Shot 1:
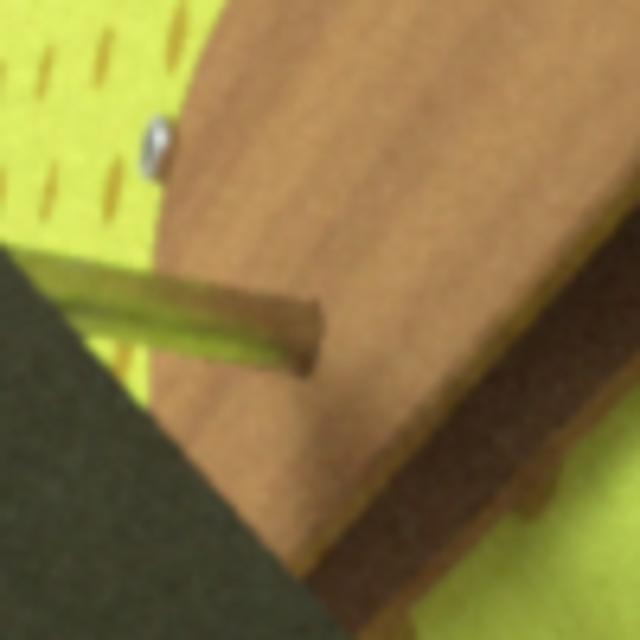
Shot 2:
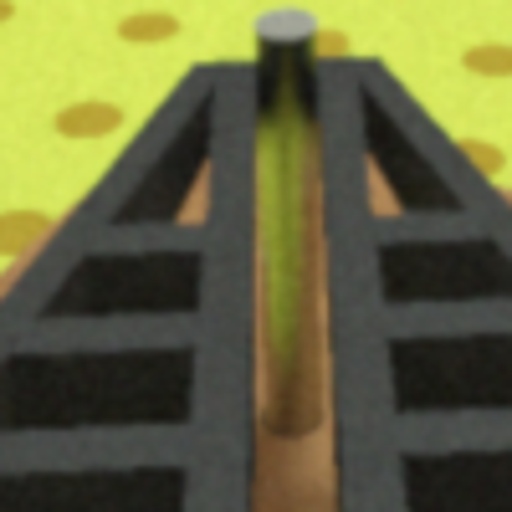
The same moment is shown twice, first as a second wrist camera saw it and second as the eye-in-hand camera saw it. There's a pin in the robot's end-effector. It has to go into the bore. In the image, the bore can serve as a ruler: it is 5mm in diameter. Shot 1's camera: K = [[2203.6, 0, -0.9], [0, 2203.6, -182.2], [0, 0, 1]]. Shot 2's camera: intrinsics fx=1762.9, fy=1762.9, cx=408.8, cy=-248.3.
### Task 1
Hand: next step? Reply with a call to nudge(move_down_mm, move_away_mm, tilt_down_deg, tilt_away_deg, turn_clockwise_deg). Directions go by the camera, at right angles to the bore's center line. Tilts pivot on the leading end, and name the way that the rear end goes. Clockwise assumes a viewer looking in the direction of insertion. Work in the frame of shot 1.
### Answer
nudge(0.0, 0.1, 0, 0, 0)
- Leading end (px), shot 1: [305, 339]
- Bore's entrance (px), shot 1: [307, 339]
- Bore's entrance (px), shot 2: [292, 415]
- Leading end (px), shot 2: [293, 414]
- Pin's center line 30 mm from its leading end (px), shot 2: [286, 76]
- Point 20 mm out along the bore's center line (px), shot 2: [288, 196]
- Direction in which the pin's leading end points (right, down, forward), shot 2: [-0.01, 0.94, 0.34]
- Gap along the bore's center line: 0 mm
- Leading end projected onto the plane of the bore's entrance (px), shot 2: [293, 416]
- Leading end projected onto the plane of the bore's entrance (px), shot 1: [307, 339]

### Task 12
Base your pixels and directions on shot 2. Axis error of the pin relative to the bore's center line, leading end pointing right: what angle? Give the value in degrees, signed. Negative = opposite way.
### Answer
0
